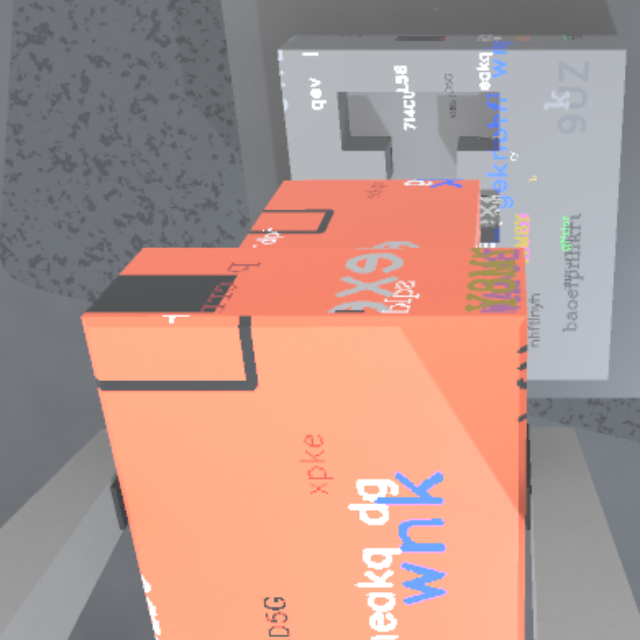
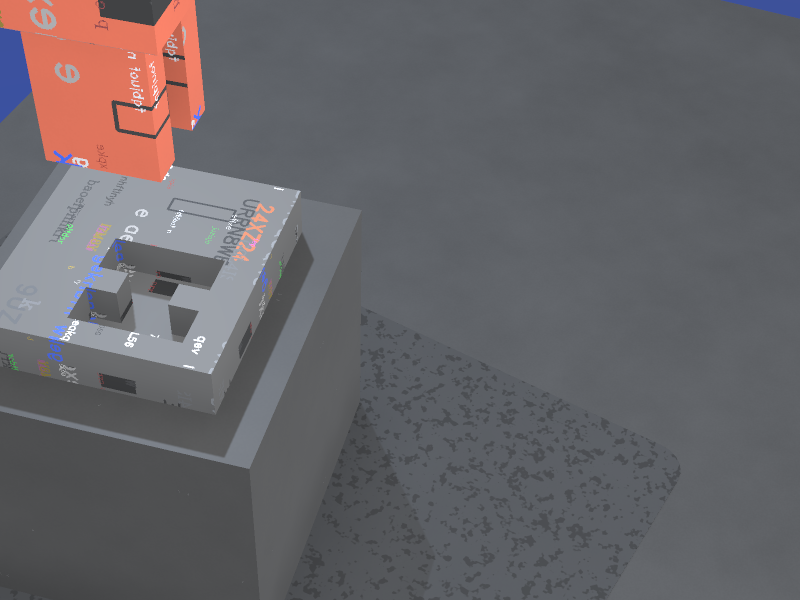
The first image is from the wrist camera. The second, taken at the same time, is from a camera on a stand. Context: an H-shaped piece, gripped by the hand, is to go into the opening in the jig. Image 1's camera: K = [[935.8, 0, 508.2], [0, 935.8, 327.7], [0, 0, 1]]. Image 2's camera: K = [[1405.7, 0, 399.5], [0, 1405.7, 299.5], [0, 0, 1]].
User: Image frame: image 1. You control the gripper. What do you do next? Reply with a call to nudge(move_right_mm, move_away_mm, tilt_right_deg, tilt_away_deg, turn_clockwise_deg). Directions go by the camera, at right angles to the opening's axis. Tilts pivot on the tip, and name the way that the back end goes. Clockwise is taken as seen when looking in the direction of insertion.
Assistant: nudge(1.4, 0.8, 0, 0, 0)
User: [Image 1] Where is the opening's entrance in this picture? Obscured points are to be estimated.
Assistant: (421, 170)
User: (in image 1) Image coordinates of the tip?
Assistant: (387, 269)
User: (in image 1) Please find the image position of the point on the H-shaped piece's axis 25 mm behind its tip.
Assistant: (372, 323)
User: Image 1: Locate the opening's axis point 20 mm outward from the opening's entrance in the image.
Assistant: (415, 193)
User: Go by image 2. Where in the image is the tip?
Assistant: (127, 134)
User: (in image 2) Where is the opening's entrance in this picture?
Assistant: (147, 288)
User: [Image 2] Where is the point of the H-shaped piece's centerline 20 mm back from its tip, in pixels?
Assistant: (120, 84)
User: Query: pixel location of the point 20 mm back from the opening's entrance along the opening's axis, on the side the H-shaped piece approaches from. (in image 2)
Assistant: (142, 248)
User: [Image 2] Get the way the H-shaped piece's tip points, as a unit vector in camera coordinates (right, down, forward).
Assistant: [-0.02, 0.71, 0.71]
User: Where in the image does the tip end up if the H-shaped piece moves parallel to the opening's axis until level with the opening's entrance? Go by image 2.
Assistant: (149, 291)
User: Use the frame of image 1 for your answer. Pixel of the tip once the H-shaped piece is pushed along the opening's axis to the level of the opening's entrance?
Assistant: (417, 166)
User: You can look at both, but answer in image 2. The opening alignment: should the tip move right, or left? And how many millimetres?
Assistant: 0.4 mm left
